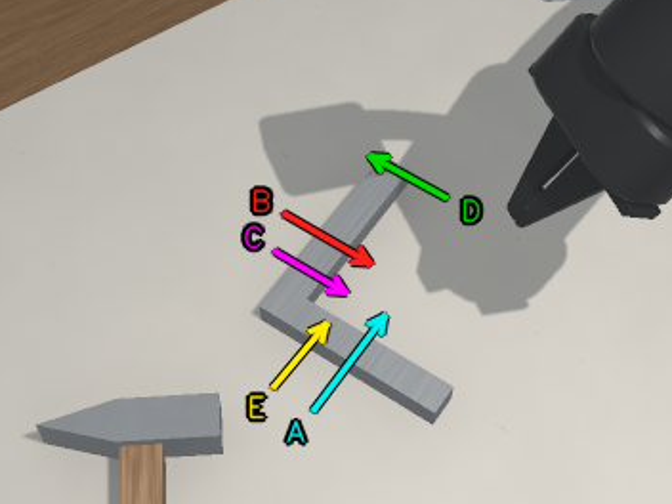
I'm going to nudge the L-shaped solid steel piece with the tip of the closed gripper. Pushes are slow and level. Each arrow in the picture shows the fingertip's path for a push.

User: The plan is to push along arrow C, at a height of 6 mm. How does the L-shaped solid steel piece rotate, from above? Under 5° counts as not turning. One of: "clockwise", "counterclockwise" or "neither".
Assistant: neither
